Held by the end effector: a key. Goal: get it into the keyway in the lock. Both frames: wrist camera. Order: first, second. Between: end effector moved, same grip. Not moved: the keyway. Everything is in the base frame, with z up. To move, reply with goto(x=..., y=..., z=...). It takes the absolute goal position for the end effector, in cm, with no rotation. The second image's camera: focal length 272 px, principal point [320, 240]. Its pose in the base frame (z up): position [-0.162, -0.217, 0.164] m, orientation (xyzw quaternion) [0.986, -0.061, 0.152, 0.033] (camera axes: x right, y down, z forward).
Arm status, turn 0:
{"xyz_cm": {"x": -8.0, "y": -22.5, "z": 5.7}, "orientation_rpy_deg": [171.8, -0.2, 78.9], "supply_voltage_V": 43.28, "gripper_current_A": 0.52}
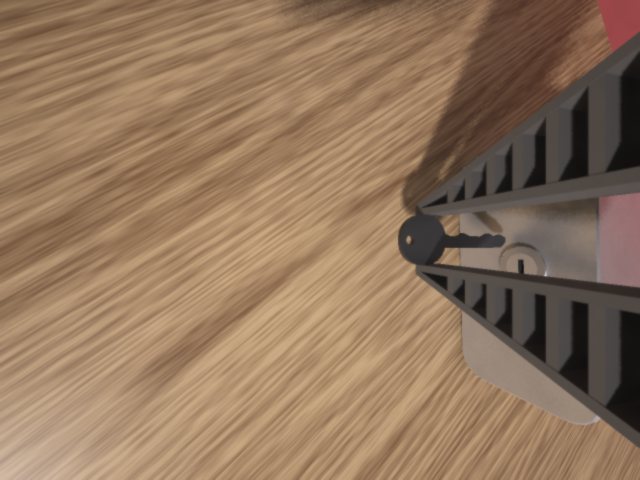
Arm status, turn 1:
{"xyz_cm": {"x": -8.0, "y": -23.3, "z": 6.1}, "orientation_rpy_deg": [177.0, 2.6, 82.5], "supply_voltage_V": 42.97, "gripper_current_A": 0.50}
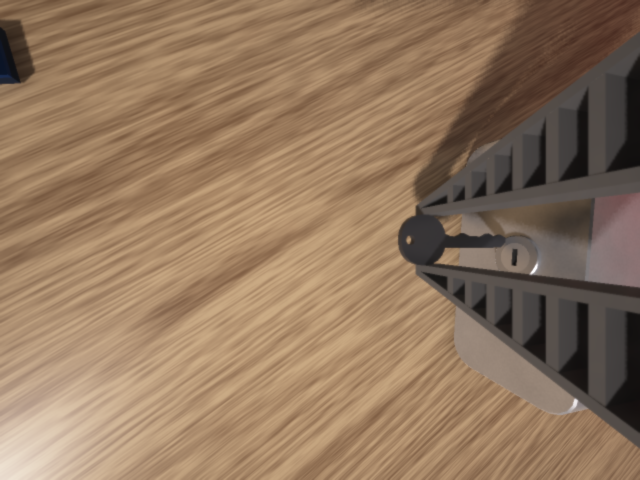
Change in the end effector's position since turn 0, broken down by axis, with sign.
{"x": 0.0, "y": -0.8, "z": 0.4}
